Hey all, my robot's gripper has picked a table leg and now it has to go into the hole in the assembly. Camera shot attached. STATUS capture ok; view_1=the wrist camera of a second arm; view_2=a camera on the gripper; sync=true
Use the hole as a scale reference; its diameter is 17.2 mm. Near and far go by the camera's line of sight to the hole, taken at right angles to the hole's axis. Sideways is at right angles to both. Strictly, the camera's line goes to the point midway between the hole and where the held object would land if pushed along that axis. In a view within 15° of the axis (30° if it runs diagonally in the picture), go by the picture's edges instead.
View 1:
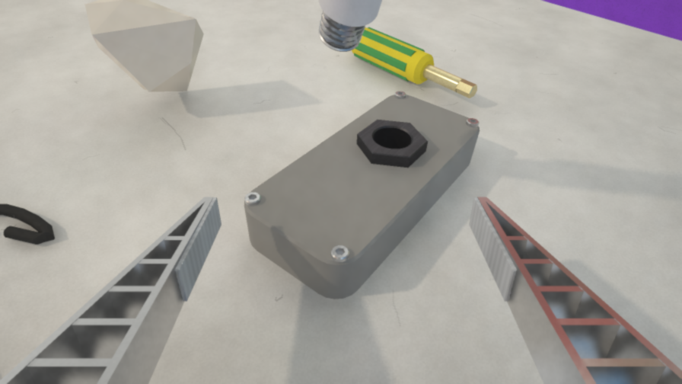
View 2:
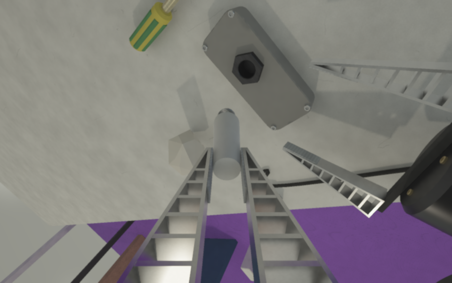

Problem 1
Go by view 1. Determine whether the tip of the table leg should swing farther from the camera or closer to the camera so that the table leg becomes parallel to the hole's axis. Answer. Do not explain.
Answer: Closer
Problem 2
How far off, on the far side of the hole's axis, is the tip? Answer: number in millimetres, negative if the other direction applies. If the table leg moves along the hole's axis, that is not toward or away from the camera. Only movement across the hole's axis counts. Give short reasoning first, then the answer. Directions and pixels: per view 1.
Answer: View 1: tip at (339, 35), hole at (392, 136)
View 2: tip at (226, 116), hole at (246, 69)
Let g be the gap along the axis, d the offset away from view 1's camera, and s the offset to the right in view 1
s ≈ -24.9 mm
In view 1 it looks 33.8 mm out along the axis: 0.83 g + 0.55 d + 0.04 s = 33.8
In view 2 it looks 18.5 mm across the axis (down is positive): -0.83 d - 0.56 s = 18.5
Solving: g = 45.6 mm, d = -5.5 mm
Final answer: -5.5
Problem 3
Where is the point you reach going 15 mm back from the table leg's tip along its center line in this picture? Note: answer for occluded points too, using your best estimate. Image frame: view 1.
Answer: (348, 3)
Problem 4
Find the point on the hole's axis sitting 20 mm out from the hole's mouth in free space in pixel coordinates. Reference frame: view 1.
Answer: (398, 96)
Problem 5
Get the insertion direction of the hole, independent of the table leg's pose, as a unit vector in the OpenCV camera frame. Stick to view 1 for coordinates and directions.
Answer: [-0.04, 0.75, 0.66]
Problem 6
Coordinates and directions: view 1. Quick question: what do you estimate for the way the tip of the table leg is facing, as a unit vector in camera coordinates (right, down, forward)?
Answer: [-0.22, 0.40, 0.89]
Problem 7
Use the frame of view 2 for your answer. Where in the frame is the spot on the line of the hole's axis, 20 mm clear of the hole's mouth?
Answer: (237, 77)
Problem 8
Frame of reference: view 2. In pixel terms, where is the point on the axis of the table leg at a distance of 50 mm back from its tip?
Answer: (226, 145)
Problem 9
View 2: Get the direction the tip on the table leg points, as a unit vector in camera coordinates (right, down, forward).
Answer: [0.00, -0.49, 0.87]
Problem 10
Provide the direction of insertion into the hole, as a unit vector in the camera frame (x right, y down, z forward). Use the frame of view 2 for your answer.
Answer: [0.43, -0.55, 0.71]
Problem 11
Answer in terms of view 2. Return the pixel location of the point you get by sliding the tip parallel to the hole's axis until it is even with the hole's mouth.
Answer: (246, 94)
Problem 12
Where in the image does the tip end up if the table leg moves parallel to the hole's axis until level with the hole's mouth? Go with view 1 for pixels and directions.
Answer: (335, 139)
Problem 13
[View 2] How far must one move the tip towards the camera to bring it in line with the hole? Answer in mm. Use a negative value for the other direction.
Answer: 19.0
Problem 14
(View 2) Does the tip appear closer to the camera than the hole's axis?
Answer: No
